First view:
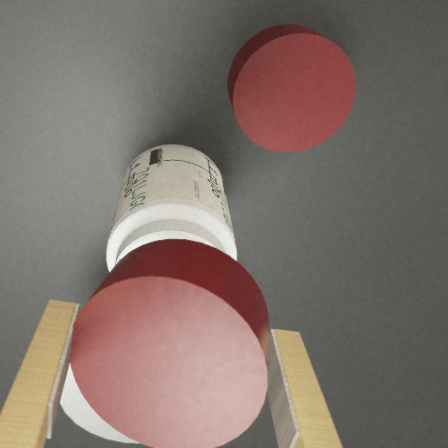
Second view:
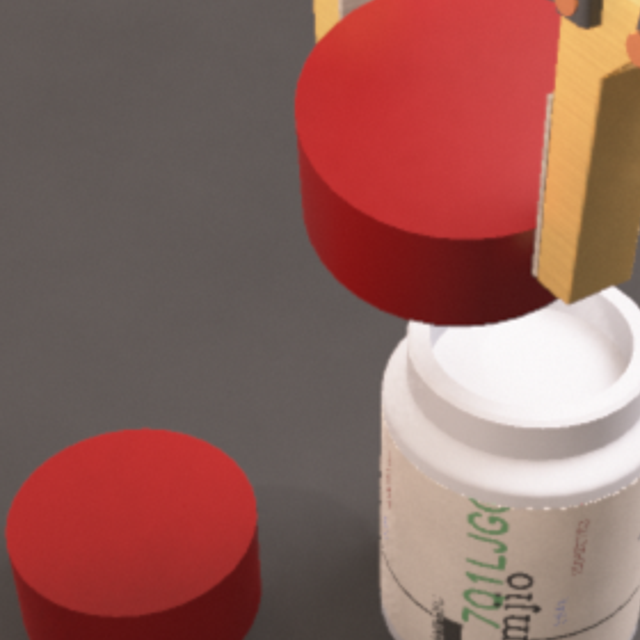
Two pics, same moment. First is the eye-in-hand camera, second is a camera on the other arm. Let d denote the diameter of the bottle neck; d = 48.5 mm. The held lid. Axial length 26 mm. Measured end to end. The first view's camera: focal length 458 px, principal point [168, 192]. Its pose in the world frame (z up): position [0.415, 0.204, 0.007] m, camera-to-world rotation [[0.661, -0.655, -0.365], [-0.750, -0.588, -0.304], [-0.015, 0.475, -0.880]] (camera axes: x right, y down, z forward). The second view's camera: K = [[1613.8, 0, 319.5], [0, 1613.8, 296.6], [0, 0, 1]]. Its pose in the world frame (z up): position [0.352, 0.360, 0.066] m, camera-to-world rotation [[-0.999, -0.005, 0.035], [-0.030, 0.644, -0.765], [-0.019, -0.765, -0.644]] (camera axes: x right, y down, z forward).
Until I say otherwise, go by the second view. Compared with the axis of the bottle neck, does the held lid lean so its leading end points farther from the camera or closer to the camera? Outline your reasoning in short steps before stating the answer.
If it were straight, the held lid would be seen about 54° from end-on
It's seen about 37° from end-on
Its back end leans 54 - 37 = 17° closer to the camera, so its leading end points farther from the camera
Answer: farther
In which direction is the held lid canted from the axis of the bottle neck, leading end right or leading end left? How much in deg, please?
left, 1°
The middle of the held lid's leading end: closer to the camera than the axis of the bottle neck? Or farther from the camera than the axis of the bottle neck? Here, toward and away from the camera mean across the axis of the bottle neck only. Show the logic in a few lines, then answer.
The second view: leading end at [456, 197], bottle neck at [531, 336]
The first view: leading end at [182, 317], bottle neck at [171, 280]
Let g be the gap along the axis, d the offset away from the second view's camera, and s the offset to the right in the second view
s ≈ -15.3 mm
In the second view it looks 23.0 mm out along the axis: 0.75 g + 0.66 d + 0.02 s = 23.0
In the first view it looks 3.6 mm across the axis (right is positive): 0.69 d - 0.72 s = 3.6
Solving: g = 40.5 mm, d = -10.7 mm
Answer: closer
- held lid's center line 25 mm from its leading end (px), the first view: [164, 367]
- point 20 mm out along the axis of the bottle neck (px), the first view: [170, 315]
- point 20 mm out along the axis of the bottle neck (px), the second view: [538, 256]
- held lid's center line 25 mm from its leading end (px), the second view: [462, 104]
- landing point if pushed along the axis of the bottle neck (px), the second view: [449, 368]
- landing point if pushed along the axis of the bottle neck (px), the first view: [180, 244]
